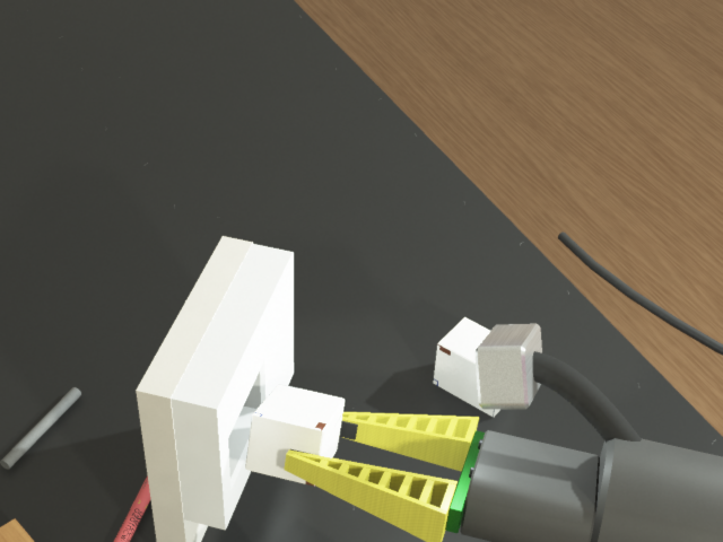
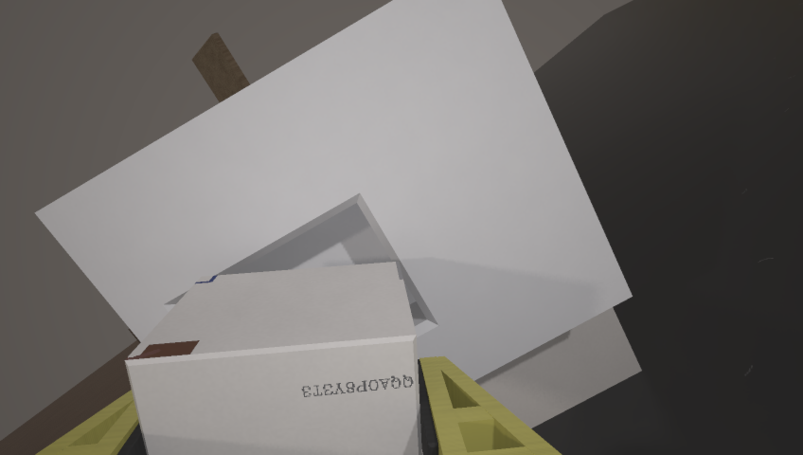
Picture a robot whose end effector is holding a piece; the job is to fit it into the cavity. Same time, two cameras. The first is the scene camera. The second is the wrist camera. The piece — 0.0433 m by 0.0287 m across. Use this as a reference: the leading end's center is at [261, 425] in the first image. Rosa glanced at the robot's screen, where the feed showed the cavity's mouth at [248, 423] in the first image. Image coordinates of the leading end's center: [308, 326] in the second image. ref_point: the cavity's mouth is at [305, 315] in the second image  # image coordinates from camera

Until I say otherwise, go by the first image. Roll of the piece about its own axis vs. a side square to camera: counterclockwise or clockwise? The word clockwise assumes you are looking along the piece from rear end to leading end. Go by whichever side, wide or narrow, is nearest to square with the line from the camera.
counterclockwise
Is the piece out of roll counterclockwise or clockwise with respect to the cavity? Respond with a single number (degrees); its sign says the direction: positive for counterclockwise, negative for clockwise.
-26.1
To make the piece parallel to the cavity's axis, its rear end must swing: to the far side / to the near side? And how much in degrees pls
0.0 deg
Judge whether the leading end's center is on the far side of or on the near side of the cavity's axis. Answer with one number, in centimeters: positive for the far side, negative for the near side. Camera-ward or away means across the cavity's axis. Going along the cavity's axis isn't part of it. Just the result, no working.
+0.13
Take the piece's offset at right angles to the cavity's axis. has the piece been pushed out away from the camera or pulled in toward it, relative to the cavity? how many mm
pushed out away from the camera, 1.3 mm
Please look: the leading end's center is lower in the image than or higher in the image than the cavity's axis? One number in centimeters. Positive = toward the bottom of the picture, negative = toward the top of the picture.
-0.09
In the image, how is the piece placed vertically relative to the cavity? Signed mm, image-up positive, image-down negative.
+0.9 mm
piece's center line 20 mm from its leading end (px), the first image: [300, 434]
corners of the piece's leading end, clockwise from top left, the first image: [277, 385], [270, 434], [244, 467], [251, 415]
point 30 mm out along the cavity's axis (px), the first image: [306, 437]
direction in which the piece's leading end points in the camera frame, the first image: [-0.96, -0.20, 0.17]
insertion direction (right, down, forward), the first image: [-0.96, -0.20, 0.17]
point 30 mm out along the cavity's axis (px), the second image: [286, 388]
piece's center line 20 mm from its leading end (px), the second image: [297, 375]
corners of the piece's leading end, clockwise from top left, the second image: [205, 277], [396, 263], [402, 370], [224, 387]
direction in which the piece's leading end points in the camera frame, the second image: [-0.08, -0.26, 0.96]
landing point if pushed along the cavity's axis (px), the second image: [311, 314]
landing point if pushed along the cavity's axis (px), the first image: [249, 422]
